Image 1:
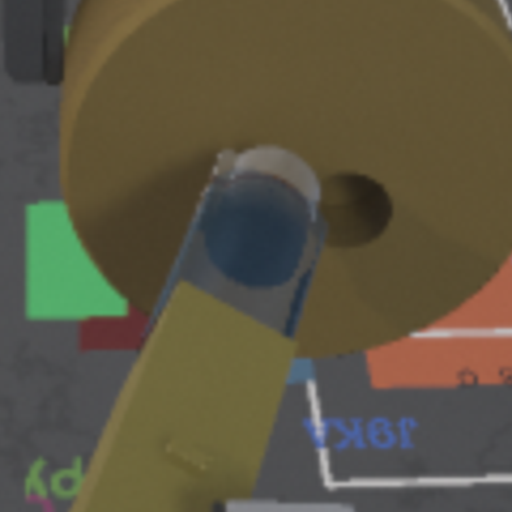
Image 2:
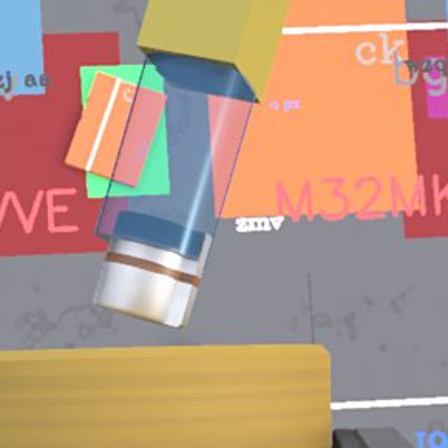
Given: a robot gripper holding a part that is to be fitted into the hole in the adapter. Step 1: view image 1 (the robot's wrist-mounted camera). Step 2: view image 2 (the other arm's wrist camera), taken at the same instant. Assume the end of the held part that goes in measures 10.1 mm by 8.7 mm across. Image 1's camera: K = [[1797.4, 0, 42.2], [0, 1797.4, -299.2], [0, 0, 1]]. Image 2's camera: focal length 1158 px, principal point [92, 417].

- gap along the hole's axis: 4 mm
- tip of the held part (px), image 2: [131, 315]
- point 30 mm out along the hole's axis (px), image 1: [394, 439]
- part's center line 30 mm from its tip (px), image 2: [212, 37]
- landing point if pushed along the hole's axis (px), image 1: [271, 160]
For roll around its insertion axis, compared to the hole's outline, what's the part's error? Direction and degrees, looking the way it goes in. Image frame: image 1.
Clockwise 20°
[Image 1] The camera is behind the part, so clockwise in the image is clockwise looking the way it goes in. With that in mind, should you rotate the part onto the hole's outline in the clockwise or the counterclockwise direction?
Rotate it in the counterclockwise direction.
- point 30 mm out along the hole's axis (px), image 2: [54, 78]
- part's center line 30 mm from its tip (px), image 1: [195, 399]
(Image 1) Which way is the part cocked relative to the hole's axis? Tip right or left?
right
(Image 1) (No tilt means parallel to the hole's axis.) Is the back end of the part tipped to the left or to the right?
left
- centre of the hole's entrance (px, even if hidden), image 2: [61, 353]
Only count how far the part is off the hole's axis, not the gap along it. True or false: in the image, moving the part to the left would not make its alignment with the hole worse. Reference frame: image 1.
False
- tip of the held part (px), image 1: [275, 184]
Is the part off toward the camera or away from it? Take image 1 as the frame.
toward
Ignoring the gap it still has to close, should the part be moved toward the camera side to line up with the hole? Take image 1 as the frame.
No
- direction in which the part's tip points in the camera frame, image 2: [-0.28, 0.96, 0.04]
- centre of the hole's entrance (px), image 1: [346, 211]
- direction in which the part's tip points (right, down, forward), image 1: [0.33, -0.34, 0.88]
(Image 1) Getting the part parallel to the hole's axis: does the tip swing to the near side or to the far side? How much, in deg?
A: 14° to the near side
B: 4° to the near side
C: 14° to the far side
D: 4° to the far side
B
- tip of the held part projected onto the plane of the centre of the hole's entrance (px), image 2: [132, 350]
